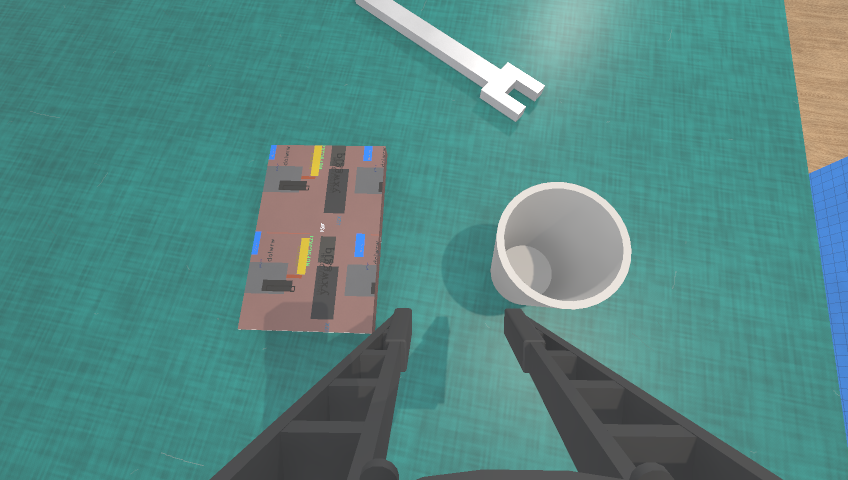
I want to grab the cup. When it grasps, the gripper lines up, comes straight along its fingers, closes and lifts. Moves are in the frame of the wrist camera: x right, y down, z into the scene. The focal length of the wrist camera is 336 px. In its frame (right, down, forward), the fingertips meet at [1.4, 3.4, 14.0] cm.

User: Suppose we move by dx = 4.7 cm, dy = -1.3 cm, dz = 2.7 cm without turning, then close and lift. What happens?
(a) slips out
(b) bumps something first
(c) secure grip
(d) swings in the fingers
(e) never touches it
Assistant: b

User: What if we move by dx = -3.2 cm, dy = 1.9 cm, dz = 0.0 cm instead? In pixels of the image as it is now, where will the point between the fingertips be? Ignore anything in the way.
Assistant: [381, 367]

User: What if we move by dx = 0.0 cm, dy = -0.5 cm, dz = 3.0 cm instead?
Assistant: [451, 297]
